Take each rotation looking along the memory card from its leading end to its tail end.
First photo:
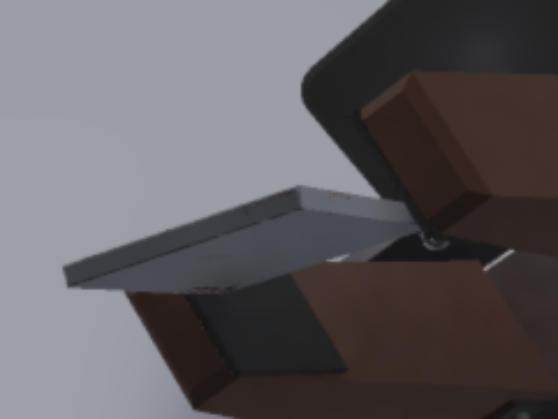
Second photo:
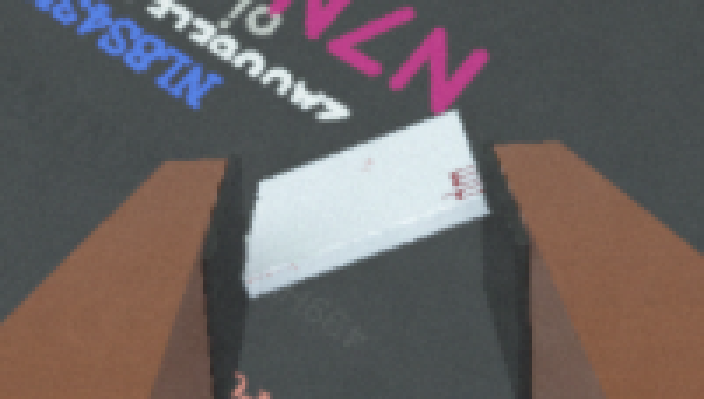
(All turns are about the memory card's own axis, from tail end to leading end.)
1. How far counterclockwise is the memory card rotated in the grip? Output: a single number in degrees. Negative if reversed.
-18

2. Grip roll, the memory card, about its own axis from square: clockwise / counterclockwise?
clockwise

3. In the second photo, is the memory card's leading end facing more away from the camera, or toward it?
away
